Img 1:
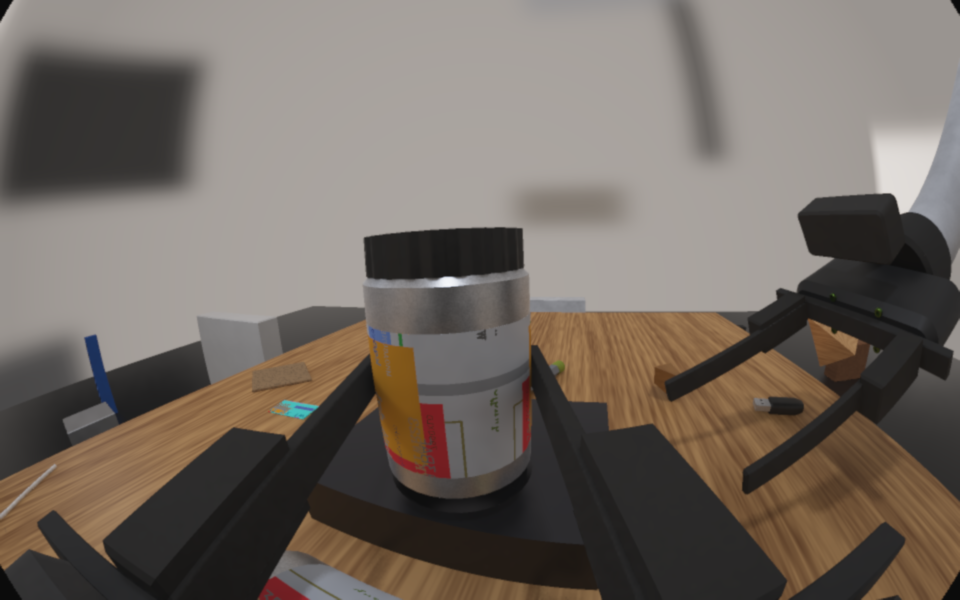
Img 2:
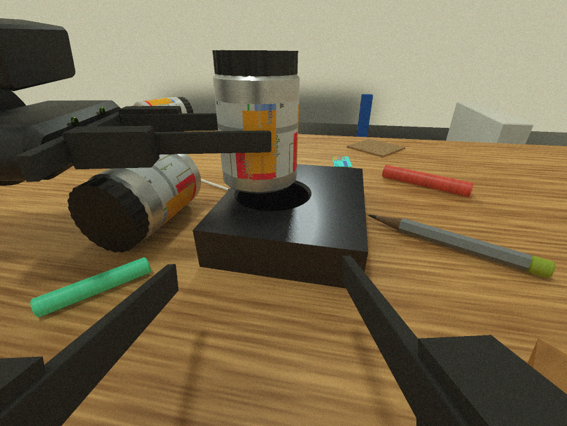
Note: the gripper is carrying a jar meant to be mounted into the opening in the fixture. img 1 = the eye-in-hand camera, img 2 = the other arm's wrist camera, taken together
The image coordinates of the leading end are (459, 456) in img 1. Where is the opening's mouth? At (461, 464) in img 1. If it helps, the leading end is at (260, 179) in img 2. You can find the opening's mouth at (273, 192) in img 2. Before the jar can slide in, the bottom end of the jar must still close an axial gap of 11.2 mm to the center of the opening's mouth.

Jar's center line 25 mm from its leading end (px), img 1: (454, 397)
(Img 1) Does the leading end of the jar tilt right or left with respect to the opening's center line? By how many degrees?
0°
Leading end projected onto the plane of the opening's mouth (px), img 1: (461, 478)
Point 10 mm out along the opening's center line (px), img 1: (460, 445)
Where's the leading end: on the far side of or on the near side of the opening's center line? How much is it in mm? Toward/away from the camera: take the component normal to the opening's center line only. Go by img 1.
9.1 mm to the near side
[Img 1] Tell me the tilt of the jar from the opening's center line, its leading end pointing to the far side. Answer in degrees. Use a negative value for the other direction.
-1
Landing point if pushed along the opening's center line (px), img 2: (260, 192)
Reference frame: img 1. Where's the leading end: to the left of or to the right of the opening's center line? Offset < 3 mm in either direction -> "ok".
ok
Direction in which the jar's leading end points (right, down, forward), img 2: [-0.01, 0.87, 0.49]
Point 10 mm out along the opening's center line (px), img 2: (272, 179)
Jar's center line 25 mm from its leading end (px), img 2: (259, 145)
